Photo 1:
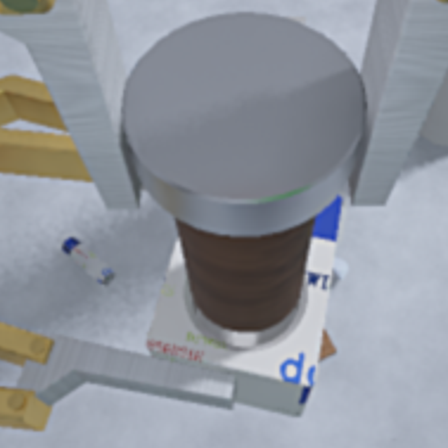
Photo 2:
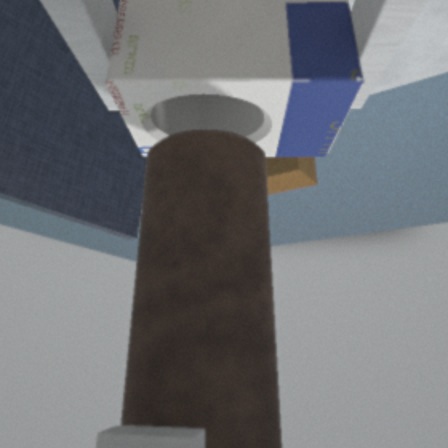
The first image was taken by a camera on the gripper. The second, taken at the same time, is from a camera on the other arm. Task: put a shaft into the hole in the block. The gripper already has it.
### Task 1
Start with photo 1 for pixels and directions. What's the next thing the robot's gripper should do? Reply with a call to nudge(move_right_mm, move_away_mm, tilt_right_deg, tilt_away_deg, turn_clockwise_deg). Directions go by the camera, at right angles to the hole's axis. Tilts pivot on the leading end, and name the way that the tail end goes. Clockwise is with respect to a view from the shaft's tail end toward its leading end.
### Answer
nudge(0.0, 0.0, 0, 0, 0)
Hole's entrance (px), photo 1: [245, 290]
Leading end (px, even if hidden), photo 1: [245, 280]
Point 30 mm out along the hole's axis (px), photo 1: [245, 243]
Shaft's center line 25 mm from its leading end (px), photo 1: [245, 238]
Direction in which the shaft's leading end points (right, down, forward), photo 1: [0.04, 0.54, 0.84]
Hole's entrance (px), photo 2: [207, 126]
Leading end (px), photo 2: [206, 151]
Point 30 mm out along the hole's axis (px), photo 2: [204, 243]
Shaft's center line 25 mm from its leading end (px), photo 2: [204, 252]
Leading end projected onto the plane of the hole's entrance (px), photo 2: [207, 126]
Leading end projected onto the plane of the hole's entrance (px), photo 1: [245, 289]
